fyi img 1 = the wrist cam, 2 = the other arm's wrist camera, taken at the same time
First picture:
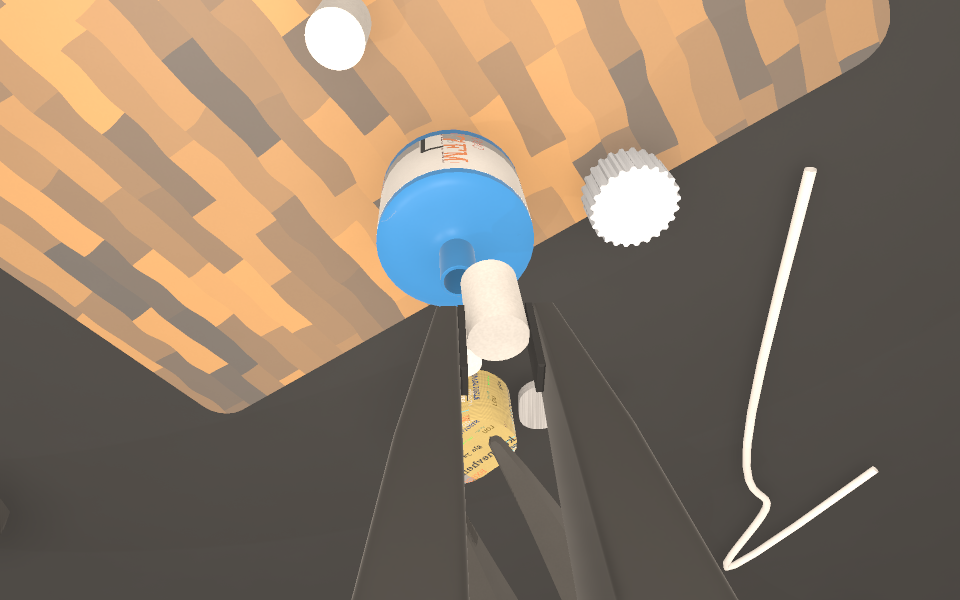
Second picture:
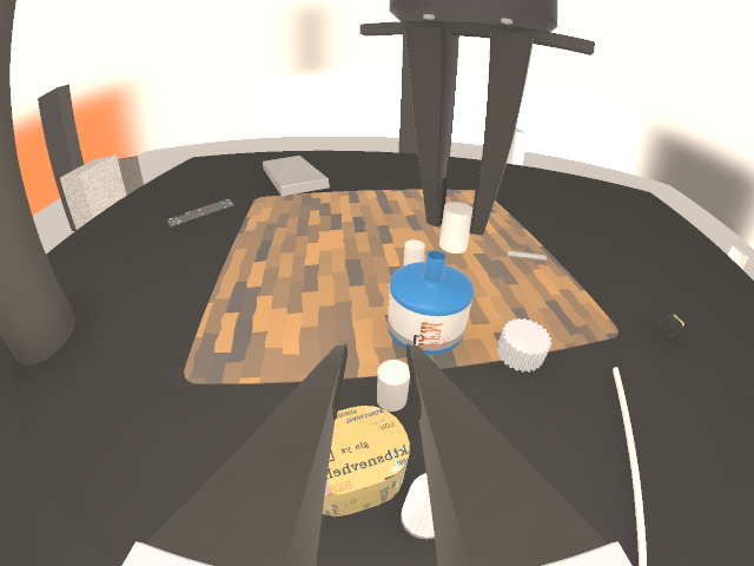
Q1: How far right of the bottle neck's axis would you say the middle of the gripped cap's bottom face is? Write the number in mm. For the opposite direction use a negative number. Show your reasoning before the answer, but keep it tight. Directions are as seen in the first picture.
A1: Leading end at [488, 281], bottle neck at [459, 281]
Gap along the axis ≈ 6.5 mm
Pushed straight on, it lands at [486, 269]
Its miss has a component of 28.6 px right
Scale that way ≈ 3.29 px/mm
Offset = 28.6 / 3.29 = 8.7 mm
So: 8.7
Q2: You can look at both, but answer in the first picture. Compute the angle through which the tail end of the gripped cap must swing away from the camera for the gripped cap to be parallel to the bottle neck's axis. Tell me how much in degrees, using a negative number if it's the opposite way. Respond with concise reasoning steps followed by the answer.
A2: If it were straight, the gripped cap would be seen about 36° from end-on
It's seen about 39° from end-on
Its tail end leans 39 - 36 = 3° farther from the camera, so its leading end points closer to the camera
So: -3
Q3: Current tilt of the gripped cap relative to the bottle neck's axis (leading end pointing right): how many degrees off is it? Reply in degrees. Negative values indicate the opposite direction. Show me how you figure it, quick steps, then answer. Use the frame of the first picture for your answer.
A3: Leading end at [488, 281]
20 mm back along its center line: [497, 327]
If it were straight, that would be at [495, 325]
The difference has a component of 1.5 px right
At about 3.76 px/mm, that's 1.5 / 3.76 = 0.4 mm
Its tail end leans asin(0.4 / 20) = 1° that way, so its leading end points left
So: -1
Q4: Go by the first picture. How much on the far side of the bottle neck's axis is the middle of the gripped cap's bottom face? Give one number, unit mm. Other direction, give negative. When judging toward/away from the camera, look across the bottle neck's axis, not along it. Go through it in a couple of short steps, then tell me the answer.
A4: The first picture: leading end at [488, 281], bottle neck at [459, 281]
The second picture: leading end at [453, 245], bottle neck at [436, 255]
Let g be the gap along the axis, d the offset away from the first picture's camera, and s the offset to the right in the first picture
s ≈ 8.7 mm
In the first picture it looks 0.8 mm out along the axis: 0.58 g + 0.81 d - 0.03 s = 0.8
In the second picture it looks 6.8 mm out along the axis: 0.86 g - 0.5 d - 0.06 s = 6.8
Solving: g = 6.5 mm, d = -3.4 mm
So: -3.4
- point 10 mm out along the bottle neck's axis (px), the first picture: [460, 301]
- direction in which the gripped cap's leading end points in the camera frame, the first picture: [-0.11, -0.64, 0.76]
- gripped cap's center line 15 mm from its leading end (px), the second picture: [456, 223]
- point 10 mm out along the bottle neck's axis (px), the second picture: [438, 240]
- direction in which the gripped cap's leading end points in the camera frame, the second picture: [-0.02, 0.78, 0.62]
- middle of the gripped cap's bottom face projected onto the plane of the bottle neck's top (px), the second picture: [451, 255]
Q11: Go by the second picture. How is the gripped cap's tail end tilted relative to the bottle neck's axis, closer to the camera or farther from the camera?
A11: closer
